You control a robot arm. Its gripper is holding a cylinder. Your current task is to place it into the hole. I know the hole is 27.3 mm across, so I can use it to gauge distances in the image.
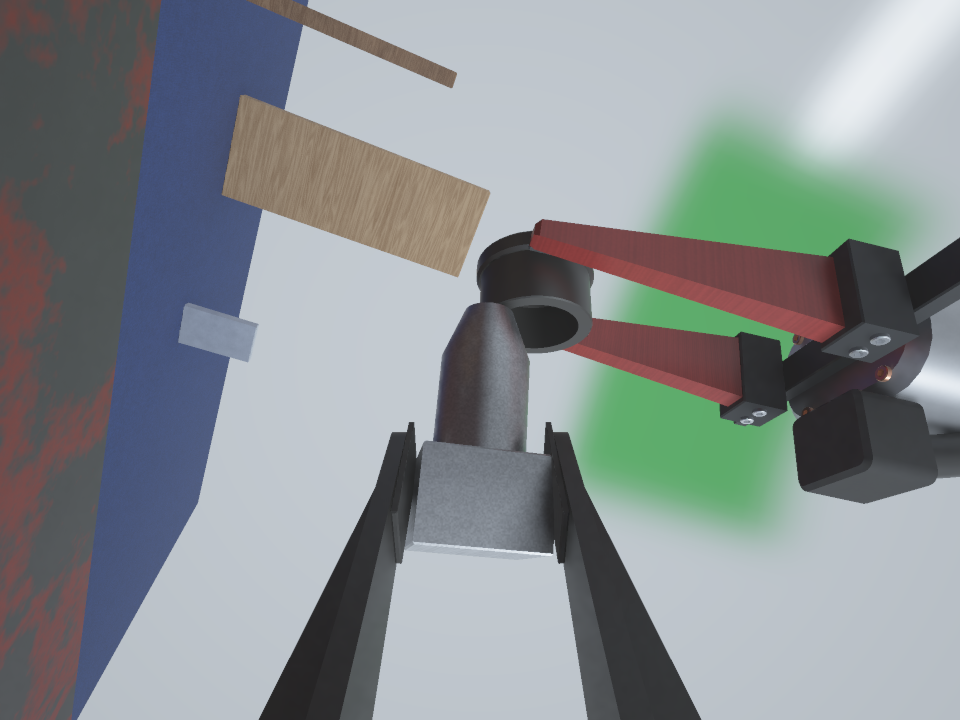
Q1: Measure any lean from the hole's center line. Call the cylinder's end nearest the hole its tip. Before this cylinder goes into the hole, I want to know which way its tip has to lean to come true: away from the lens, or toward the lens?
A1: Away from the lens

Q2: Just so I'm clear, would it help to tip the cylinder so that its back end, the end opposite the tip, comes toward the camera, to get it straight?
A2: Yes

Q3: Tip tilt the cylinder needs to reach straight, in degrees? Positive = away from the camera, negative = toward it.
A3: +5°

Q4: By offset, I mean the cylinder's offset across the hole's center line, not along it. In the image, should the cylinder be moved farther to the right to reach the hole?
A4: Yes

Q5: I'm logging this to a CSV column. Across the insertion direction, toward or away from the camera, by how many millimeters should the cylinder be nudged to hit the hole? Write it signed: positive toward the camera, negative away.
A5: -10

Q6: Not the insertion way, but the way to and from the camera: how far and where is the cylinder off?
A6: 10 mm too close to the camera

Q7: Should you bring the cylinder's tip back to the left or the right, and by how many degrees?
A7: The left, 2°

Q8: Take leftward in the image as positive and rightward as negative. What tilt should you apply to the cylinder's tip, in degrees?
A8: 2°

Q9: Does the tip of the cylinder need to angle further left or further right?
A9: Further left
